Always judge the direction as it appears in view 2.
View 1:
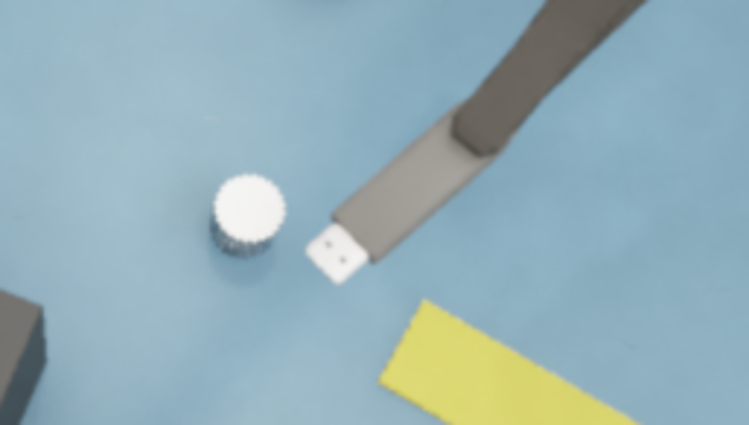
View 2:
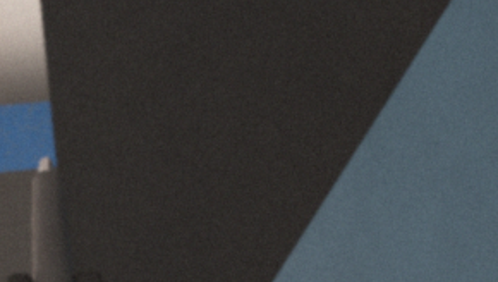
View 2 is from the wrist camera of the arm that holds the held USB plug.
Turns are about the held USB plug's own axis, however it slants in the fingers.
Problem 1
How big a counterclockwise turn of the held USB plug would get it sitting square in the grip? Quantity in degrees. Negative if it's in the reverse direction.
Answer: 4
